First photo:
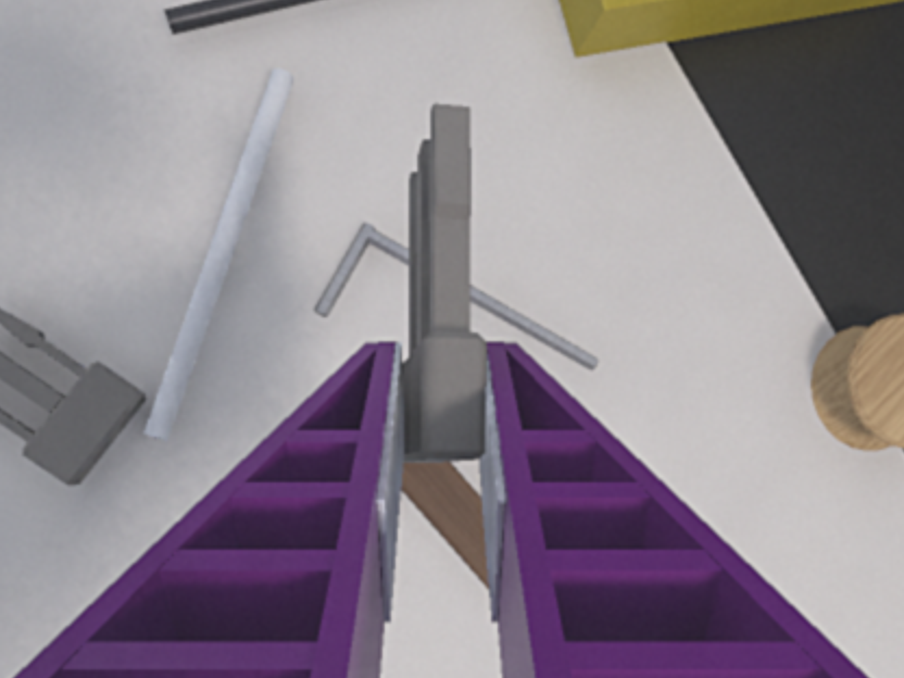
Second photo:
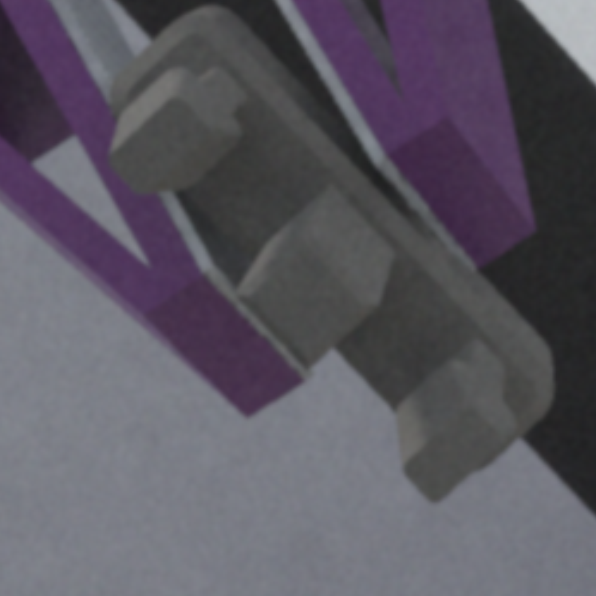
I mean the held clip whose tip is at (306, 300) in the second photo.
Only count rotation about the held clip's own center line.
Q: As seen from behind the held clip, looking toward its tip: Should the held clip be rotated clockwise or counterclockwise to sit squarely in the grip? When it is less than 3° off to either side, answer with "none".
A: counterclockwise

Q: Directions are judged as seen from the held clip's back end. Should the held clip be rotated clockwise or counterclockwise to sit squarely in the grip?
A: counterclockwise

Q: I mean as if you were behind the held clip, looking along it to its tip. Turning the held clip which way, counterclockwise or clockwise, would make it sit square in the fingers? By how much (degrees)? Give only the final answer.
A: counterclockwise, 9.9°

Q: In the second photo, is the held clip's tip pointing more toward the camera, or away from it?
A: toward
